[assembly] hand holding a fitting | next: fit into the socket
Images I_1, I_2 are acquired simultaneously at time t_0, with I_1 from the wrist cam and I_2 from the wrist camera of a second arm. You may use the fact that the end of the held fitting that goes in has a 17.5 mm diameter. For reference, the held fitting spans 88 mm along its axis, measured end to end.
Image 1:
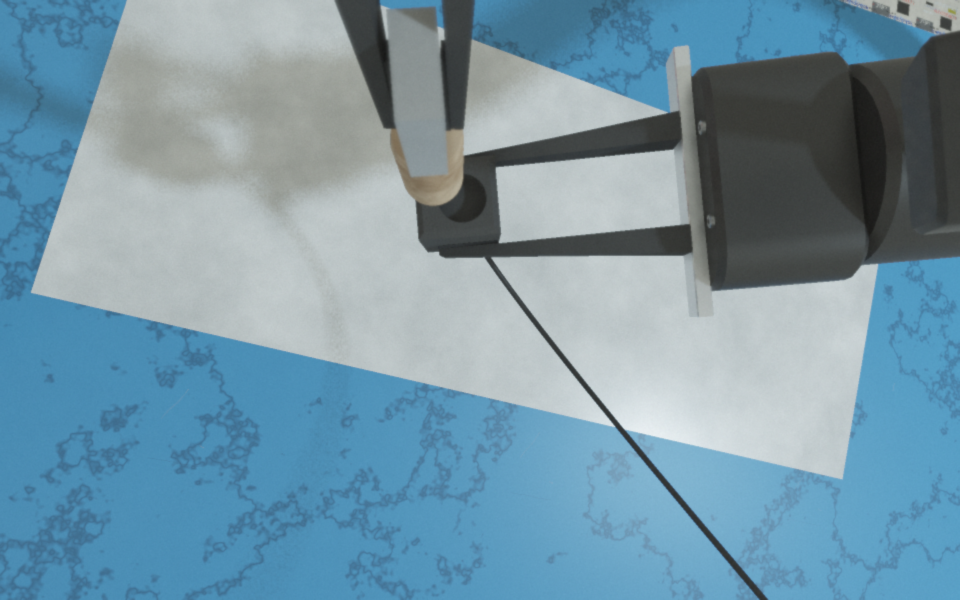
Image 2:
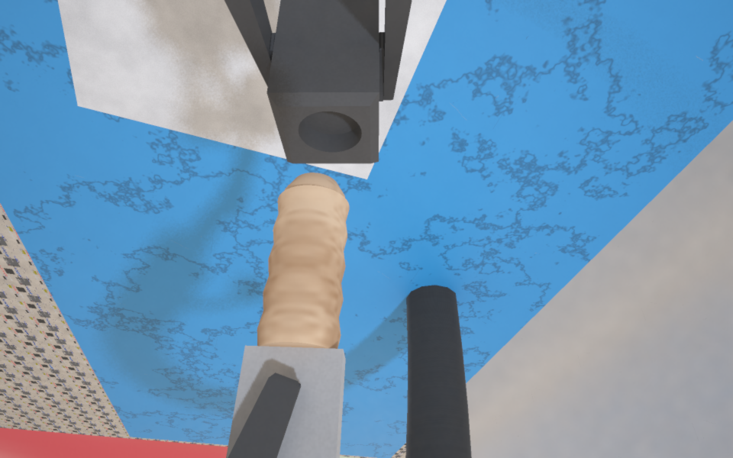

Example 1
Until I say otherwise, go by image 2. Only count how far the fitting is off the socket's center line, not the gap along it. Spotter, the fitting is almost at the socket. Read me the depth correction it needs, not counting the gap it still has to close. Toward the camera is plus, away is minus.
+9.7 mm

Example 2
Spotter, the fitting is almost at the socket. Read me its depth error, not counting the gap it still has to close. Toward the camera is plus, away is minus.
-9.7 mm

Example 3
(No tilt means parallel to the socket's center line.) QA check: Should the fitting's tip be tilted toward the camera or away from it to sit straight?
The tip should be tilted 2° toward the camera.

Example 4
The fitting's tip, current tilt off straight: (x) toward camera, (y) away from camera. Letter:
y

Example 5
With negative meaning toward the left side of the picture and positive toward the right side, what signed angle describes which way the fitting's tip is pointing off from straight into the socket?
+2°
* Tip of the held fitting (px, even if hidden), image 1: [433, 180]
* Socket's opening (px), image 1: [461, 198]
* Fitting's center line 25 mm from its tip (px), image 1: [430, 159]
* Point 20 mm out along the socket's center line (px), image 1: [460, 185]
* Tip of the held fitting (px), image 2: [315, 185]
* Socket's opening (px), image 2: [330, 133]
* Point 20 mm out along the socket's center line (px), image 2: [326, 193]
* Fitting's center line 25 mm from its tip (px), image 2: [307, 264]
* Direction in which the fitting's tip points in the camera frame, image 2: [0.04, -0.87, 0.49]
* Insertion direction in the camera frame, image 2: [0.01, -0.89, 0.45]
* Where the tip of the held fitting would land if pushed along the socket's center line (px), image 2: [318, 152]
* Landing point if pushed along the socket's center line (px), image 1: [435, 188]

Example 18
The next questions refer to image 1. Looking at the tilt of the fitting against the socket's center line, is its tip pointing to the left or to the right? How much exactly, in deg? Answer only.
Left, 2°

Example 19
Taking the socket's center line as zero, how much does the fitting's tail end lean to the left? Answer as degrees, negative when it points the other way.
-2
